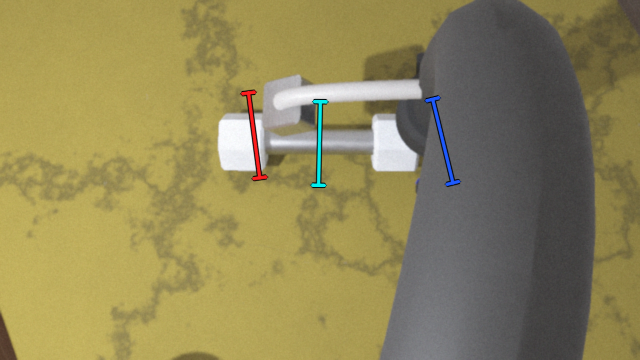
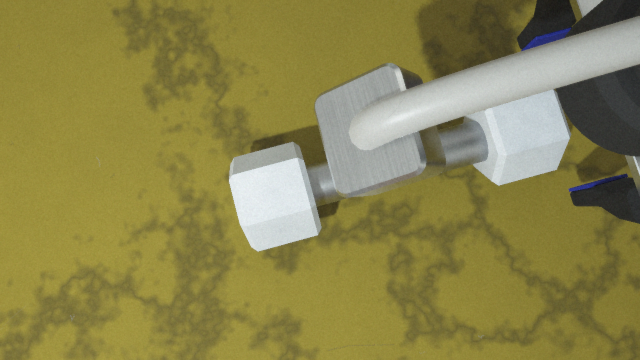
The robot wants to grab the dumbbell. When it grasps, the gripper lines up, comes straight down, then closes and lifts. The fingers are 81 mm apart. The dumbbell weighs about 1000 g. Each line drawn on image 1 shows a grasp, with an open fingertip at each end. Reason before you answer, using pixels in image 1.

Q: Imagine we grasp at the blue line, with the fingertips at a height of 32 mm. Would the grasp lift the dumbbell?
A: Open fingertips: (432, 99) and (452, 182)
Way in: clear.
Between the pads: nothing. They close 7 mm to the side of it.
Answer: No
